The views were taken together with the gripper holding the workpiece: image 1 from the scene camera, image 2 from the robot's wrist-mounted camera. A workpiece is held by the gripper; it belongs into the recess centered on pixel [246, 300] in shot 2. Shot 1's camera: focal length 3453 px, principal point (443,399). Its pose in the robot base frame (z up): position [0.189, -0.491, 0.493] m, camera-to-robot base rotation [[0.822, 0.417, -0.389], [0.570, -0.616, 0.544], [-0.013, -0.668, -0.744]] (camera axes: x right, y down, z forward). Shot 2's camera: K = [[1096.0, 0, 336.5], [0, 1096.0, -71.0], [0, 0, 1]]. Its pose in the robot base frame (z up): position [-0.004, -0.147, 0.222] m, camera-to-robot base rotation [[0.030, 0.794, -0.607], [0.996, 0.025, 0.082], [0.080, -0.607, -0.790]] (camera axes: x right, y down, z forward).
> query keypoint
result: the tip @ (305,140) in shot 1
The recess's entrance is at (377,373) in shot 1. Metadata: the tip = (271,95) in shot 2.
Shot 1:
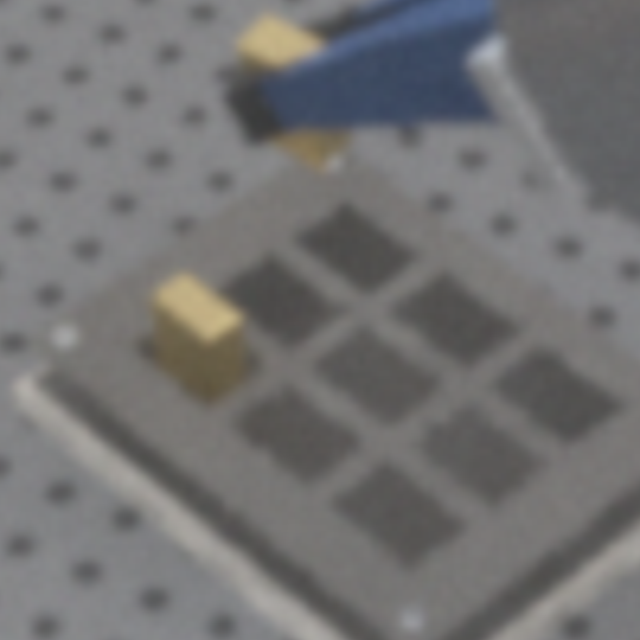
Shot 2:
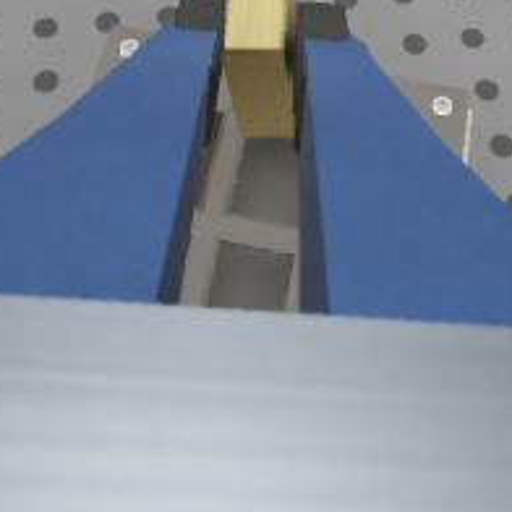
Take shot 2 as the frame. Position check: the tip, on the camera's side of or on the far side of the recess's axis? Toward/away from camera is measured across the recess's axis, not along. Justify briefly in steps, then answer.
Shot 2: tip at (271,95), recess at (246,300)
Shot 1: tip at (305,140), recess at (377,373)
Let g be the gap along the axis, d the offset away from shot 2's camera, and s the offset to the right in shot 2
s ≈ 2.2 mm
In shot 2 it looks 31.0 mm out along the axis: 0.32 g + 0.95 d - 0.02 s = 31.0
In shot 1 it looks 41.9 mm out along the axis: 0.67 g + 0.47 d + 0.57 s = 41.9
Solving: g = 49.4 mm, d = 16.0 mm
So: far side
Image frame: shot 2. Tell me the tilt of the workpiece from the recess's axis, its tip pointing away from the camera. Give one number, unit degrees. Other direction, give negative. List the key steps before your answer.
If it were straight, the workpiece would be seen about 29° from end-on
It's seen about 31° from end-on
Its top leans 31 - 29 = 2° away from the camera, so its tip points towards the camera
So: -2
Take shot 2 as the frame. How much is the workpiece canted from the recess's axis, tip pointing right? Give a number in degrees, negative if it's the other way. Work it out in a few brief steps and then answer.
Tip at (271,95)
20 mm back along its center line: (259,24)
If it were straight, that would be at (276,27)
The difference has a component of 17.0 px left
At about 6.92 px/mm, that's 17.0 / 6.92 = 2.5 mm
Its top leans asin(2.5 / 20) = 7° that way, so its tip points right
So: 7
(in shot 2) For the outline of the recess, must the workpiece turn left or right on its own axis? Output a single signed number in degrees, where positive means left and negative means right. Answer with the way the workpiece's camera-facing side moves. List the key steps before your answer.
Across its tip, its midline runs from (247,94) to (295,95)
Matched to the recess, that would run from (247,92) to (295,97)
So it's rolled about 8° right
So: 8
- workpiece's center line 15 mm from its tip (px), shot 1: (293,83)
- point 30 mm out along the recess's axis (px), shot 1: (372,260)
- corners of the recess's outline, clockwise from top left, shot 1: (309,363), (366,323), (445,383), (388,424)
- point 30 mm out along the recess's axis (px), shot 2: (249,238)
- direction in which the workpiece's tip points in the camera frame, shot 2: [0.04, 0.63, 0.78]
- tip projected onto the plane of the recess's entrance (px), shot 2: (263,217)
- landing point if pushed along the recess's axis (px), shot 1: (316,328)
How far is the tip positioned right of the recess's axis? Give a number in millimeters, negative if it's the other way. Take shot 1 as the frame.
-10.9
